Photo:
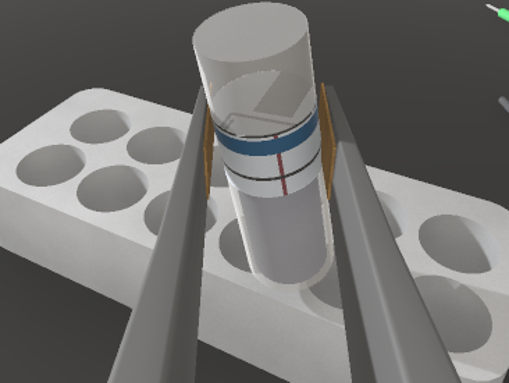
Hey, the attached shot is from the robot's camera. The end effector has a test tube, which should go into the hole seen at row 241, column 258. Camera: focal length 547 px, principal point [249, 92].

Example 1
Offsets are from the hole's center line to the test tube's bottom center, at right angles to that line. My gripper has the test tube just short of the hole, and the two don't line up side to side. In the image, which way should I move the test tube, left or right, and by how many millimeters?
Left, 11 mm
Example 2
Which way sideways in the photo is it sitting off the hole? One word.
right
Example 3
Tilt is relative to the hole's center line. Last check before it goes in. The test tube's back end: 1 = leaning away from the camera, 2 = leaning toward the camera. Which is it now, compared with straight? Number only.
2
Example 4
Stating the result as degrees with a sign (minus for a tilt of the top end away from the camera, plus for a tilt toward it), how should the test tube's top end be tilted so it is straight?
-5°
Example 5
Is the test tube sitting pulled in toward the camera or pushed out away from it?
Pulled in toward the camera, 14 mm.
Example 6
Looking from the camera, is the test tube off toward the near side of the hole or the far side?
Near side
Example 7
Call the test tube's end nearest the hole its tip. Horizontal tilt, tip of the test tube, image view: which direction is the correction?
Left
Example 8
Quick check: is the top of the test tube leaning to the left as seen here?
Yes.
